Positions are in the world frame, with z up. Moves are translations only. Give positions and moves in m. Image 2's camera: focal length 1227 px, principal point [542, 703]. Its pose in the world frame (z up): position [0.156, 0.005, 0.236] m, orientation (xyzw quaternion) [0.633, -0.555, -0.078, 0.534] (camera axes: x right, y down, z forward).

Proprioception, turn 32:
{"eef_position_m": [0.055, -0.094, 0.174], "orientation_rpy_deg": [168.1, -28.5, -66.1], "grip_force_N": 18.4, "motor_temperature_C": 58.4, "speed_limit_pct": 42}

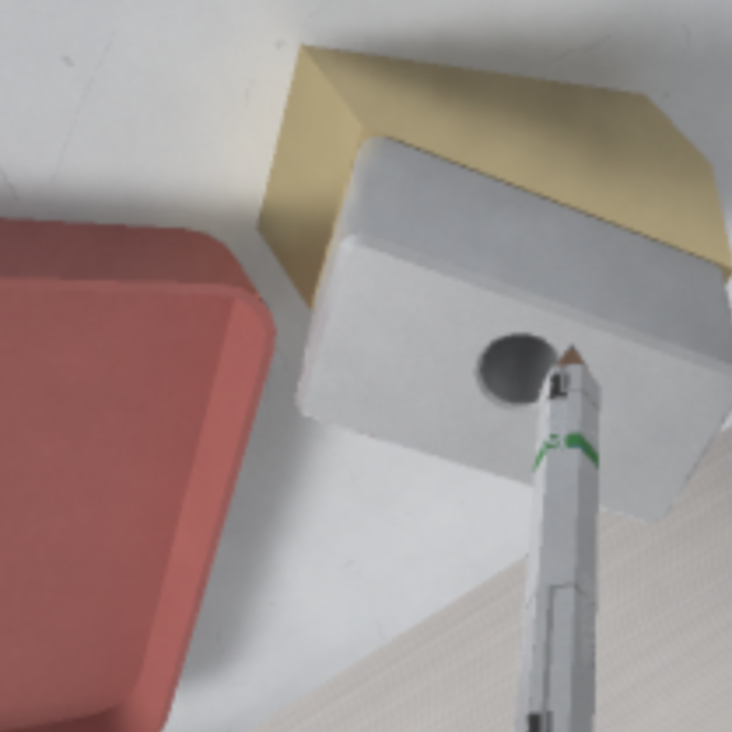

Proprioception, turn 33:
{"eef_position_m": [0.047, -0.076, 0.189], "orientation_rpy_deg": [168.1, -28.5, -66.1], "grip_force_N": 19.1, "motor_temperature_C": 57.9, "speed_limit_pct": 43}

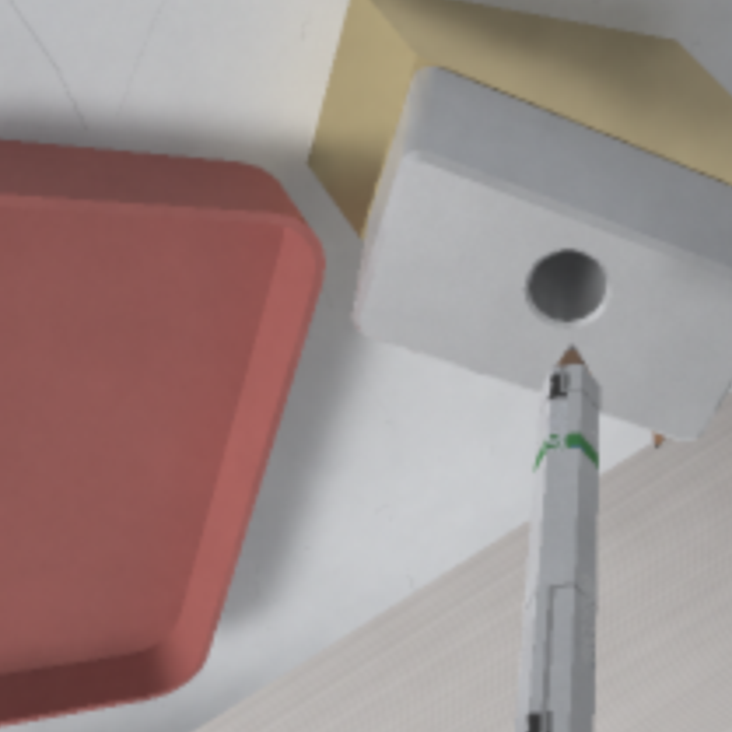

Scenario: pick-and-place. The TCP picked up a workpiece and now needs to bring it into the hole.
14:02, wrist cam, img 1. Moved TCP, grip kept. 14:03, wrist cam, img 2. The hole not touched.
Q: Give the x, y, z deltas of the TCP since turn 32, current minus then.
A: [-0.008, 0.018, 0.015]
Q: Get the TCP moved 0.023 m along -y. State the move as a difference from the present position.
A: [0.000, -0.023, 0.000]
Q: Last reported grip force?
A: 19.1 N
